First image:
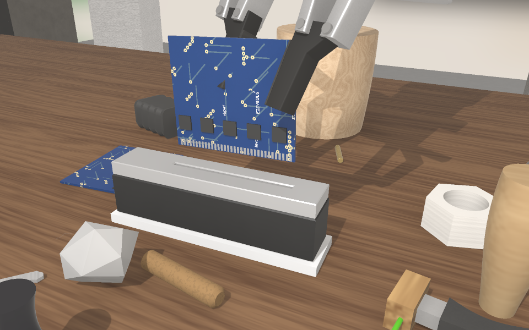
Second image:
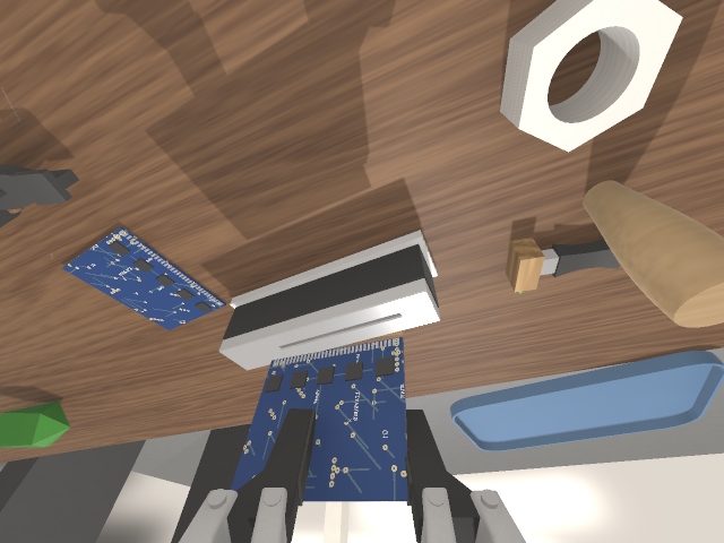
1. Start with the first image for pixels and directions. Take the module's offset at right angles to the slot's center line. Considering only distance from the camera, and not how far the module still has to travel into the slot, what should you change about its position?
Move it closer to the camera
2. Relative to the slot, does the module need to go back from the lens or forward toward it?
Forward toward the lens, 2.0 mm.
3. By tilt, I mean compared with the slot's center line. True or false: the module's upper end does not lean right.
true
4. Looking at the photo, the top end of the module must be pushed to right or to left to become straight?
right
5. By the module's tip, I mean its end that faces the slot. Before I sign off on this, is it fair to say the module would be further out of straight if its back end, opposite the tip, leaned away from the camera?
Yes
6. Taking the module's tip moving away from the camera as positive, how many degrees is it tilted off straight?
-3°
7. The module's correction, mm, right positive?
-2.2 mm
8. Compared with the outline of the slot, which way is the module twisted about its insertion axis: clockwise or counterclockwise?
It's twisted clockwise.
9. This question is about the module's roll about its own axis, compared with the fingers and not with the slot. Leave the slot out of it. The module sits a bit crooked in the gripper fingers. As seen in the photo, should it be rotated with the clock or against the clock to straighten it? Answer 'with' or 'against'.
with
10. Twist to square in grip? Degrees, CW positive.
+24°
